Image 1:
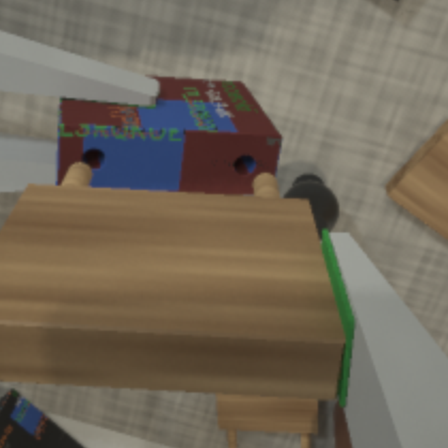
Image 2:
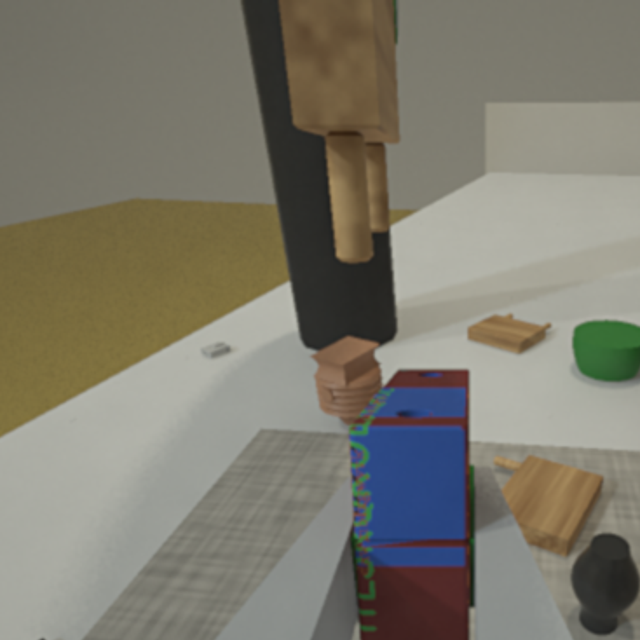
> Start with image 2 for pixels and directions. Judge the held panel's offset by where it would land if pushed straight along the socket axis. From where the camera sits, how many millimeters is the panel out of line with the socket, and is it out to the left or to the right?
9 mm, to the left
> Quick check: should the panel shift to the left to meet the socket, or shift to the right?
It should shift to the right.
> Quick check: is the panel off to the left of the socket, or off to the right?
It's off to the left.
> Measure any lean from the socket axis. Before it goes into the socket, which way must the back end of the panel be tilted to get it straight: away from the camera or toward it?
The back end must be tilted 11.0° away from the camera.
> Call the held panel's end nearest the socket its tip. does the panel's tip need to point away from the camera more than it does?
no
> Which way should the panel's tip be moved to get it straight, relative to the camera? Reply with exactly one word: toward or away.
toward
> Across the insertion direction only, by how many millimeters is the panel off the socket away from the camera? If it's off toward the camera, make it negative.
-3 mm
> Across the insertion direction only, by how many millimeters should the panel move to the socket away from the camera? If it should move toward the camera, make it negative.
+3 mm
